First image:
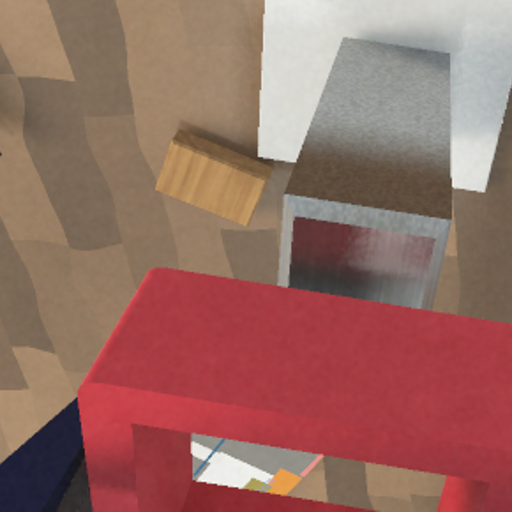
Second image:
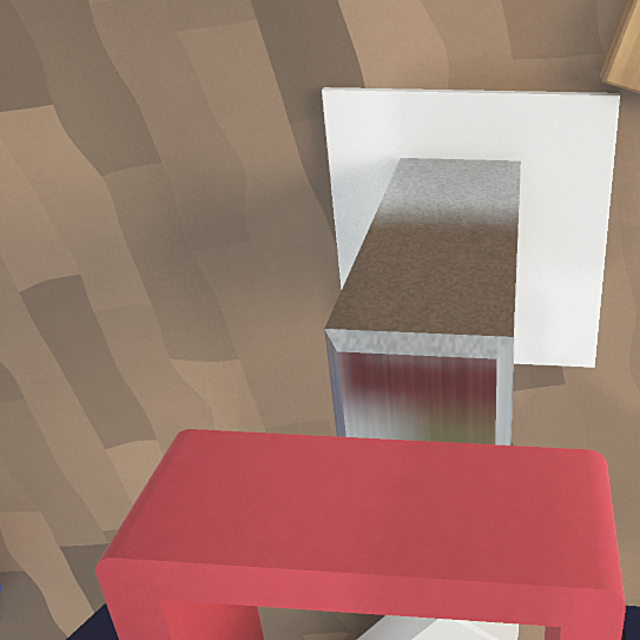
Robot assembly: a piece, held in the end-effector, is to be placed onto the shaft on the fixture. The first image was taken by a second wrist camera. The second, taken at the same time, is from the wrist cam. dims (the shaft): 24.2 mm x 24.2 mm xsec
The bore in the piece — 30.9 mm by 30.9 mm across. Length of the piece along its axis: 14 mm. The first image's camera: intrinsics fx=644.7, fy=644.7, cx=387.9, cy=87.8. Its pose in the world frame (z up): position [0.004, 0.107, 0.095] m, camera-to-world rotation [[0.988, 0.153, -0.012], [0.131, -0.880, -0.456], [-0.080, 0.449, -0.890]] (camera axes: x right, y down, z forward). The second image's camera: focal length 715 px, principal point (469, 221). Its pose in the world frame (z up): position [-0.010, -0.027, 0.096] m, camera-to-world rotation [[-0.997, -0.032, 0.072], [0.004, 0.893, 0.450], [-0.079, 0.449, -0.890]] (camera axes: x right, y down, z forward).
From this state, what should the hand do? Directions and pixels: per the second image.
It's lined up and straight, so slide it straight on.
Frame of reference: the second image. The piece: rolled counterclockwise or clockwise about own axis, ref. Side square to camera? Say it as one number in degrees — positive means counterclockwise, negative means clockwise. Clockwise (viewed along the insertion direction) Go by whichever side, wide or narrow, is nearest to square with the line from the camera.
10
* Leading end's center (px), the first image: (323, 421)
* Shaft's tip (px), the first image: (356, 280)
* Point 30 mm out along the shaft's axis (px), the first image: (321, 480)
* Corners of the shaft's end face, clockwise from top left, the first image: (293, 215), (435, 238), (414, 339), (285, 318)
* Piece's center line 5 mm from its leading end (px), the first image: (315, 463)
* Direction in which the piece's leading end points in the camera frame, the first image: [0.08, -0.45, 0.89]
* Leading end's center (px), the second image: (396, 583)
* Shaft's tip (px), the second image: (419, 417)
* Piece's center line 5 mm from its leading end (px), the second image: (388, 629)
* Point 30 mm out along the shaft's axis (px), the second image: (374, 636)
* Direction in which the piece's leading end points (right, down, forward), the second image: [0.07, -0.45, 0.89]
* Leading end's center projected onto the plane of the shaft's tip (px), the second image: (427, 422)
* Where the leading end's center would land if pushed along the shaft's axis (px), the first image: (350, 275)
